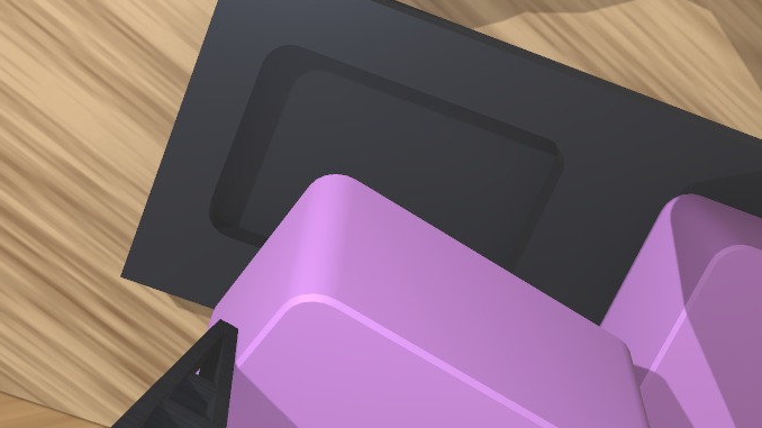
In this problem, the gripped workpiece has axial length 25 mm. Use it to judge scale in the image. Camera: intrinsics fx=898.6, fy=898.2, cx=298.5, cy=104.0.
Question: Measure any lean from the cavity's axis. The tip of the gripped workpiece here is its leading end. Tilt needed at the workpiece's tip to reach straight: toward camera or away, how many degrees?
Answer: Away, 10°
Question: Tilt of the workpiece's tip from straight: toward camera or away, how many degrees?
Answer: Toward, 10°
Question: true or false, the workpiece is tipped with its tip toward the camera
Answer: true
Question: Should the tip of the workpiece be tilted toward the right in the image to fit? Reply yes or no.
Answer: no
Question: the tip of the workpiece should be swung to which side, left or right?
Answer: left
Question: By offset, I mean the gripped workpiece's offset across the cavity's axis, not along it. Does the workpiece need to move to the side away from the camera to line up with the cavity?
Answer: No
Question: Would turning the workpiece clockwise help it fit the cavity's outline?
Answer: No.
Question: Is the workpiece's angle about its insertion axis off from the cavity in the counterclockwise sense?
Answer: No.
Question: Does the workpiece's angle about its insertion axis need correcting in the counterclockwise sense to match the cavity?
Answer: Yes.
